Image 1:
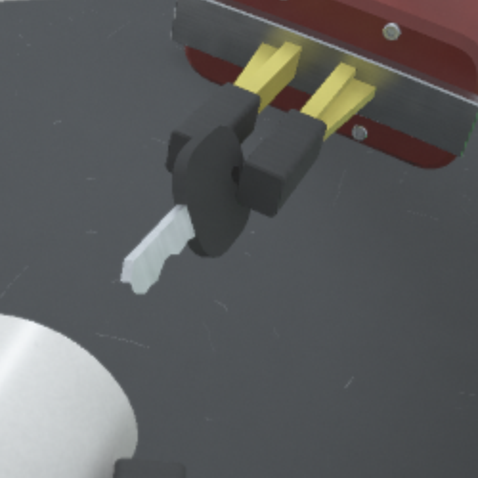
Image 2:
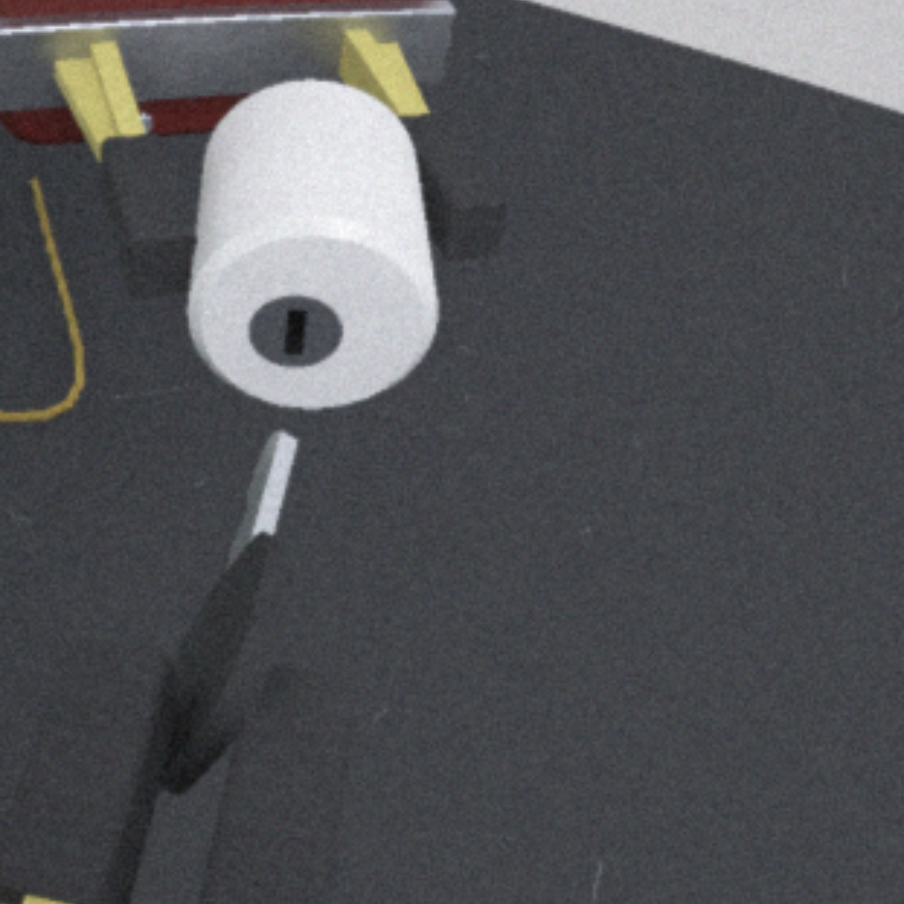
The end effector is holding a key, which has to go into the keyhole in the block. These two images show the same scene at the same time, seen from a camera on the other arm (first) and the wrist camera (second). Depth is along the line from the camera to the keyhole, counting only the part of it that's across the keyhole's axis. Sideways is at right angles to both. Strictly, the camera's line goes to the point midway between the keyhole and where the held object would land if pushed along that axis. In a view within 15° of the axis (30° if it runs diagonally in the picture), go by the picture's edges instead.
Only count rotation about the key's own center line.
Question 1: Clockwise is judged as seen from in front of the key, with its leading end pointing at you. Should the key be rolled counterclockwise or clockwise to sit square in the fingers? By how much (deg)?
27° clockwise
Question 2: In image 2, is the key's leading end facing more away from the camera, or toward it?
Away
